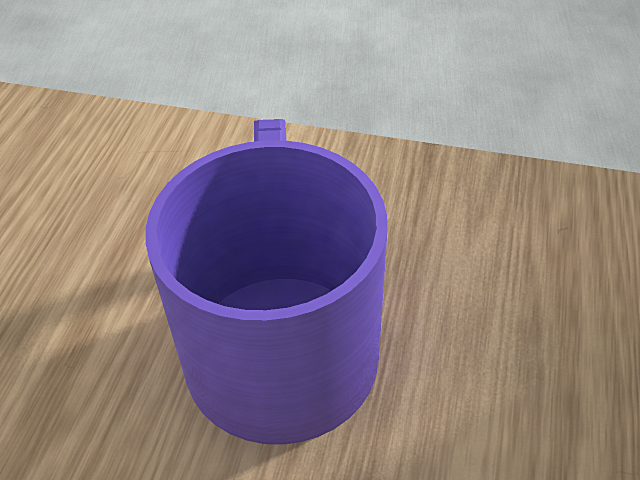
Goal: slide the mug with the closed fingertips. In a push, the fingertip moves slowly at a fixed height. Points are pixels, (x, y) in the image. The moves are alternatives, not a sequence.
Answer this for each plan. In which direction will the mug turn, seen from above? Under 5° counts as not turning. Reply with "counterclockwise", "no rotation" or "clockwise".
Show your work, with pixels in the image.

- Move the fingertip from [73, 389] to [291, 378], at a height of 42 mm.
Center of mass: [275, 291]
Looking along the push, its line passes 42 mm right of the center of mass.
Pushing on the right turns it counterclockwise.
Answer: counterclockwise

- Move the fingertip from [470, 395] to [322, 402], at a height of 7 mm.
Center of mass: [275, 291]
Looking along the push, its line passes 32 mm left of the center of mass.
Pushing on the left turns it clockwise.
Answer: clockwise

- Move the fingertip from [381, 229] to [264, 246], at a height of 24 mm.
Center of mass: [275, 291]
Looking along the push, its line passes 30 mm right of the center of mass.
Pushing on the right turns it counterclockwise.
Answer: counterclockwise
